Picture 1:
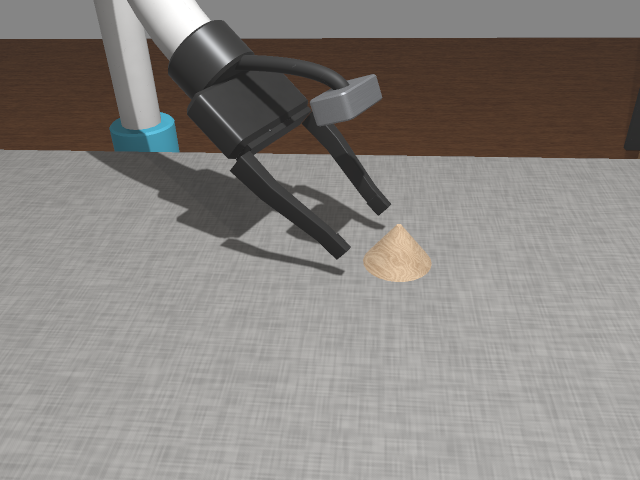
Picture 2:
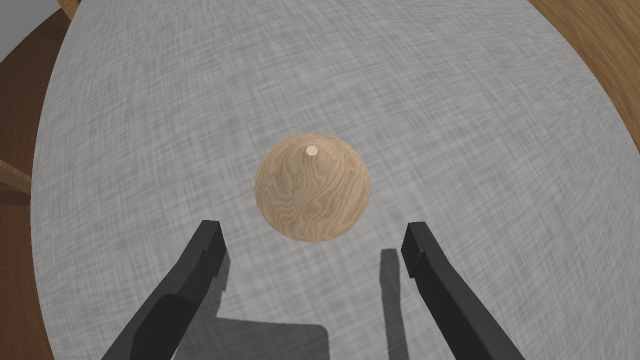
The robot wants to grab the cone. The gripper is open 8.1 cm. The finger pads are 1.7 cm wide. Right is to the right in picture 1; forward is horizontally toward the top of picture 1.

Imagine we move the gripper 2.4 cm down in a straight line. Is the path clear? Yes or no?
No
